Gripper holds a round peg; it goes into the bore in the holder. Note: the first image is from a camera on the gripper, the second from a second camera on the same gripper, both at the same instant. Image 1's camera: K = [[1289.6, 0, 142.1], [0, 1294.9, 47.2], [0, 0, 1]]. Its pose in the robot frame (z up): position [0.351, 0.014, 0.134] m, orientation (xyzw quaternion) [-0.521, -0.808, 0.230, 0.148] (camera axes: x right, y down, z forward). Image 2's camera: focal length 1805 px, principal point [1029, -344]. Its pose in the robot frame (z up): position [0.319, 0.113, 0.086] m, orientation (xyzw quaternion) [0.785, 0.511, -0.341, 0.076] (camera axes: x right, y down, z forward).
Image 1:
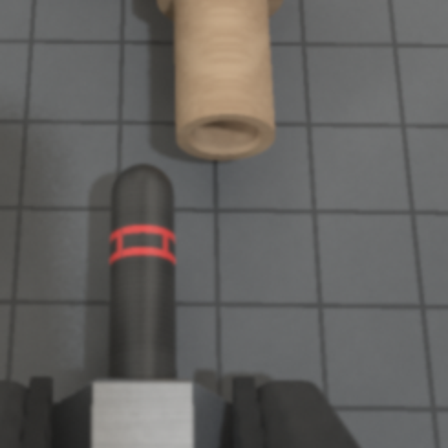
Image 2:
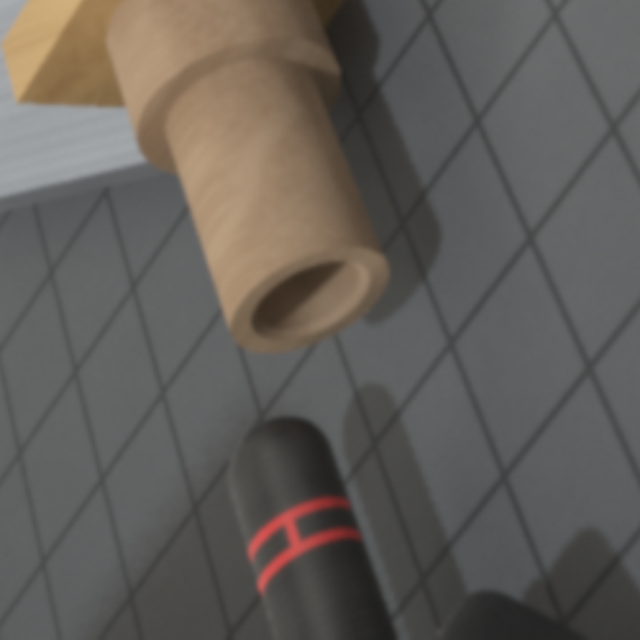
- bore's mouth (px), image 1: [225, 137]
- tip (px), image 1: [142, 167]
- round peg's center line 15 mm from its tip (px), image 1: [142, 301]
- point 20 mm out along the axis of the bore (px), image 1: [232, 315]
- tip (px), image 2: [267, 427]
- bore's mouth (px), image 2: [311, 300]
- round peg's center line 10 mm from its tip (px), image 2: [309, 554]
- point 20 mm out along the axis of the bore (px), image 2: [403, 554]
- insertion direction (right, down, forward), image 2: [-0.53, -0.59, 0.61]
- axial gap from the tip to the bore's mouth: 3.4 mm
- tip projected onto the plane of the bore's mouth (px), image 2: [254, 388]
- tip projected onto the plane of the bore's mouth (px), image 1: [142, 139]

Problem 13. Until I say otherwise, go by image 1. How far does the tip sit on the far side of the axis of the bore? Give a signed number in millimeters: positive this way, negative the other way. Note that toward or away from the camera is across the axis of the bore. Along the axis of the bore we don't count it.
0.1

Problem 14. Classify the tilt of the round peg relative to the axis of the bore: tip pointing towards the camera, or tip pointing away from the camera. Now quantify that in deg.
0°

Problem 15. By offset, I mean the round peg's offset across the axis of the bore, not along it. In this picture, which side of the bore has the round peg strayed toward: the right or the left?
It has strayed toward the left.

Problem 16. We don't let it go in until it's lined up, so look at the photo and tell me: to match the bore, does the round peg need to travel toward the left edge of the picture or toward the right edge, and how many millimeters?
Toward the right edge, 9.0 mm

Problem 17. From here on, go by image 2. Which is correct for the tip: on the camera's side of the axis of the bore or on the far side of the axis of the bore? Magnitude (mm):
7.4 mm to the far side

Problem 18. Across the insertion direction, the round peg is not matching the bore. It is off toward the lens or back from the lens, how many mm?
Back from the lens, 7.4 mm.
